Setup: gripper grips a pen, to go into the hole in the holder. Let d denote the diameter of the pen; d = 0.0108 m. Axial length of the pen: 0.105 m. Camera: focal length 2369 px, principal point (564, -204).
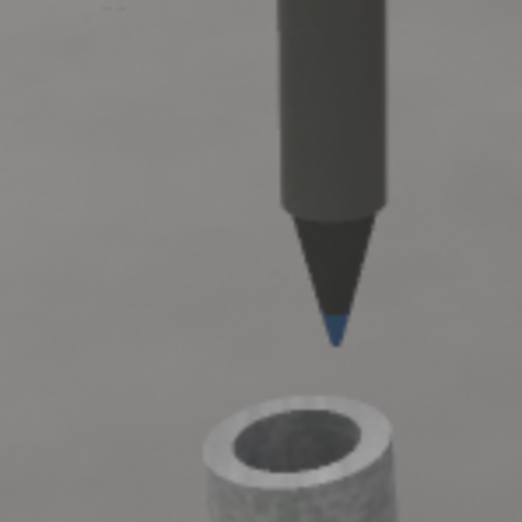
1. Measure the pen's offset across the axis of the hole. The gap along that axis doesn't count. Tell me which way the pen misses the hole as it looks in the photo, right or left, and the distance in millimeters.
Right, 4.8 millimeters
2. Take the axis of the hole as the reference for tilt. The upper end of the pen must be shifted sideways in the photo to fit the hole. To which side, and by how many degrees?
Left, 3°
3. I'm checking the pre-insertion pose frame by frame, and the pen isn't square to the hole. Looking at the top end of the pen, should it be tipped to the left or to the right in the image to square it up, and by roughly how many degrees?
To the left, about 3°
